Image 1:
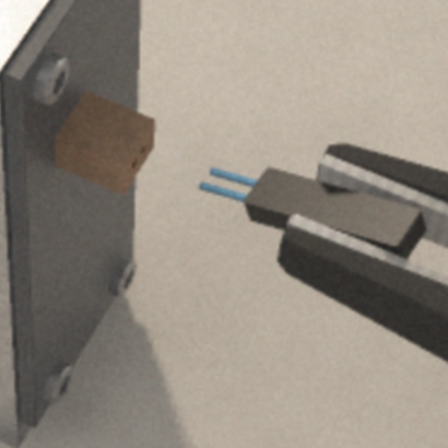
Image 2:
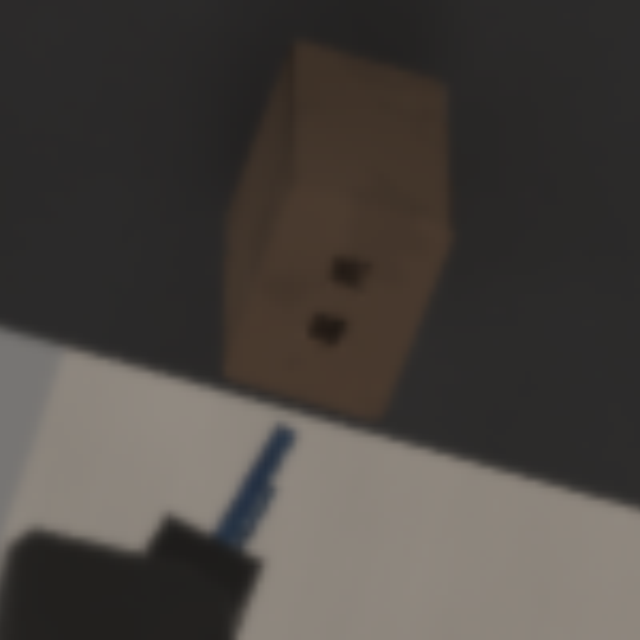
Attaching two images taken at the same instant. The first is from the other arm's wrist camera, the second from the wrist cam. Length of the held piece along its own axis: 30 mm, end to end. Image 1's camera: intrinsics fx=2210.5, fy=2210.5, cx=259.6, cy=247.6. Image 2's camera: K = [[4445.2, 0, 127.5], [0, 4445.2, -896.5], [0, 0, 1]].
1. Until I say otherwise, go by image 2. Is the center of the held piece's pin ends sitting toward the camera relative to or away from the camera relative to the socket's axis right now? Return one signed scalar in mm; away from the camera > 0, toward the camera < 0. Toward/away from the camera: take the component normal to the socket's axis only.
0
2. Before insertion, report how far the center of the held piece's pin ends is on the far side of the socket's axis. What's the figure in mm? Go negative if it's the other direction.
0
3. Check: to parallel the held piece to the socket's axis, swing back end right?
Yes
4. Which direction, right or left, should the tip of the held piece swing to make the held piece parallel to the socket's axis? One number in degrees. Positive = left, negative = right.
+19.9
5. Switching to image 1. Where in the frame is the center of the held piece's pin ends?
(205, 178)
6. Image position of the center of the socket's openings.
(139, 157)
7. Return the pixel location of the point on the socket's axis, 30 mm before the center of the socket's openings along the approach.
(357, 247)
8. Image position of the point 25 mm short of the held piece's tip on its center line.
(378, 228)
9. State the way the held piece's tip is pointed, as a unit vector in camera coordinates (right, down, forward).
[-0.83, -0.25, 0.50]
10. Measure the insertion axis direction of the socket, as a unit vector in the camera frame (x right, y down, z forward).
[-0.91, -0.38, 0.19]
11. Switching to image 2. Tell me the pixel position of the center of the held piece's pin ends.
(275, 462)
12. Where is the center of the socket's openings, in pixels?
(337, 303)
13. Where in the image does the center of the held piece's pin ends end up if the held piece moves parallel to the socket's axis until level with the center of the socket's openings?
(276, 300)
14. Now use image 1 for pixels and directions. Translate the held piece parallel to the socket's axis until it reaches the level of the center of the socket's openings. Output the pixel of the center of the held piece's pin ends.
(137, 150)
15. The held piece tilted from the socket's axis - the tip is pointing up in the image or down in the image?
Down
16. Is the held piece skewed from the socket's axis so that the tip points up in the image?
No
